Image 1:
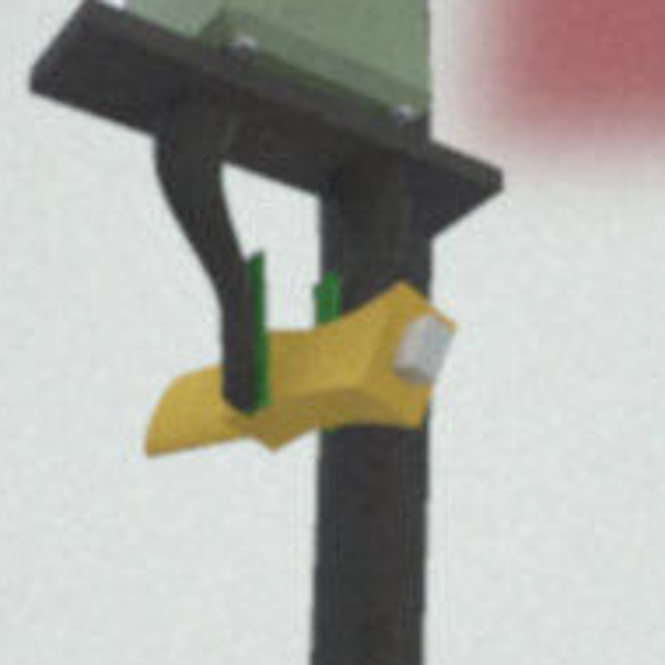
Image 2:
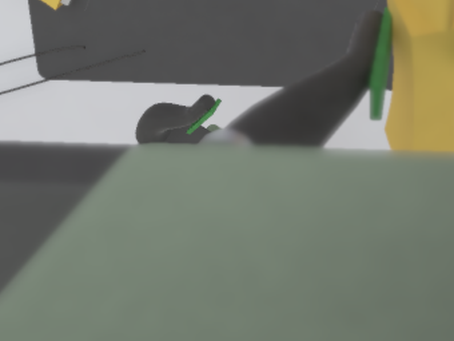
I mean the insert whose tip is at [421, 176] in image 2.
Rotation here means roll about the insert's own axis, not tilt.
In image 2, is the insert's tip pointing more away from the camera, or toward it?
Away
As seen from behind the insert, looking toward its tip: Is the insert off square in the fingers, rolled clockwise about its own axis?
No
